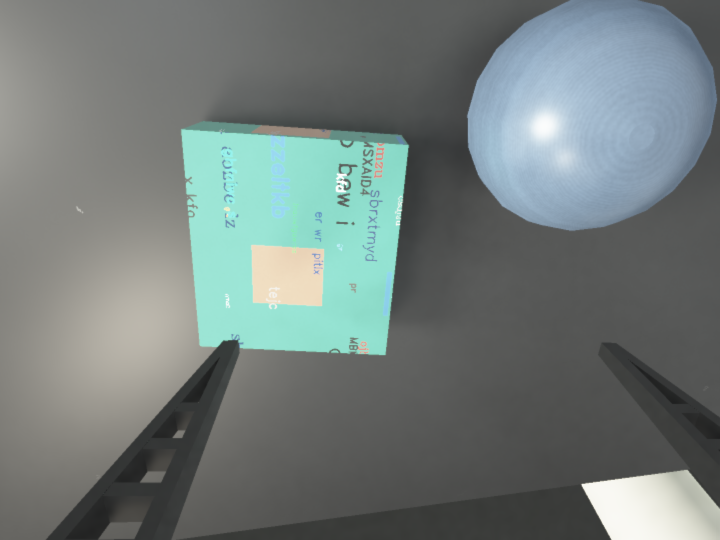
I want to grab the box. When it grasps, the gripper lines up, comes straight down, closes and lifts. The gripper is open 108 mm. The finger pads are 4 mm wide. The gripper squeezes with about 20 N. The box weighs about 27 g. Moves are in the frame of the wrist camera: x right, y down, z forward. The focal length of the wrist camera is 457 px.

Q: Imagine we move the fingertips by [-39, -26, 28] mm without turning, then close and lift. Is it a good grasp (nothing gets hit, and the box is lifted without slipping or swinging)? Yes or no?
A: Yes

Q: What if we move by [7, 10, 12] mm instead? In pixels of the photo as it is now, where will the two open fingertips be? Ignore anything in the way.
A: [269, 370] and [599, 372]

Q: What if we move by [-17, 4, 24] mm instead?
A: [208, 346] and [517, 348]

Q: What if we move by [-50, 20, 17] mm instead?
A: [101, 397] and [424, 398]

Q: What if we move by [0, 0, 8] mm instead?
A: [246, 342] and [585, 344]

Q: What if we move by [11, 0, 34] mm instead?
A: [291, 331] and [580, 333]

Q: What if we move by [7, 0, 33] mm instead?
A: [282, 331] and [573, 333]
